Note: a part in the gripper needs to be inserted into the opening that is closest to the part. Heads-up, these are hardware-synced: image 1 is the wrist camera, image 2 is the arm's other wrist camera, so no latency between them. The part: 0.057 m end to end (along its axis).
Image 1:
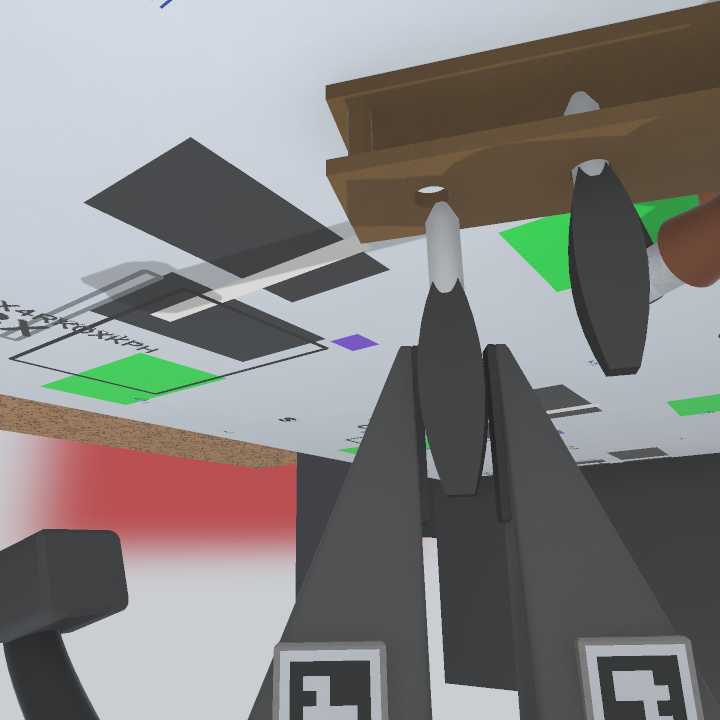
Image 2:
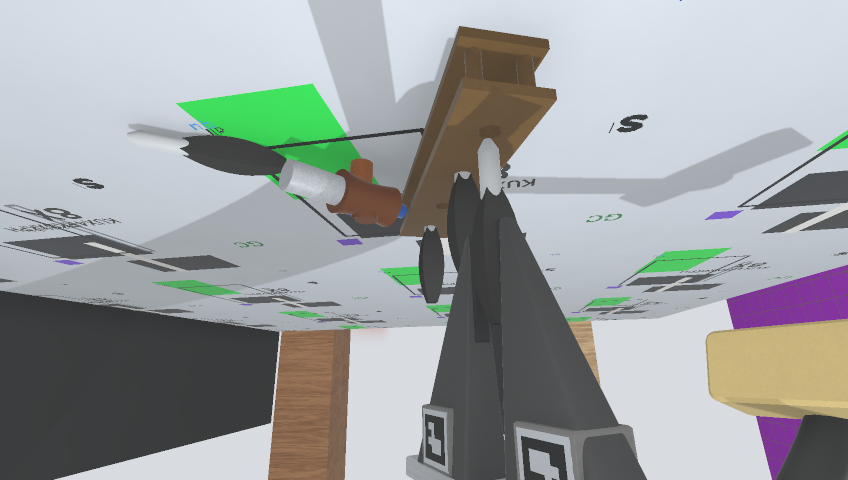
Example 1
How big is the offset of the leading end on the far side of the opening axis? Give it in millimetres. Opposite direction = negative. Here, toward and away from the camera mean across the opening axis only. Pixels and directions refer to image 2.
+1.5

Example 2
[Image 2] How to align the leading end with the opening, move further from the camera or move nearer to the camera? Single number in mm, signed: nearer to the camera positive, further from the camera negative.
+1.5

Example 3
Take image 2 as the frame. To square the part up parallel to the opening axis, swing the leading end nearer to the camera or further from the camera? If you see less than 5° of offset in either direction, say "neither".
neither

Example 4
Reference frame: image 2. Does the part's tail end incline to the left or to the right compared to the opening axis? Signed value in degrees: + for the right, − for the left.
0

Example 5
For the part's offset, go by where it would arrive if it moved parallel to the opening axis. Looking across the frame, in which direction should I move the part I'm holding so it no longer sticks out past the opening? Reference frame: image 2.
To the right.
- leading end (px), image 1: [440, 205]
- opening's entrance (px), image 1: [431, 197]
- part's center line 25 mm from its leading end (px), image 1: [449, 320]
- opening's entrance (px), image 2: [489, 132]
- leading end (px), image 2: [487, 140]
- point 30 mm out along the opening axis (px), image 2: [496, 221]
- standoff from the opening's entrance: 2.0 mm
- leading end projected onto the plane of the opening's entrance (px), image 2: [487, 135]
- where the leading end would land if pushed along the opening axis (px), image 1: [440, 196]
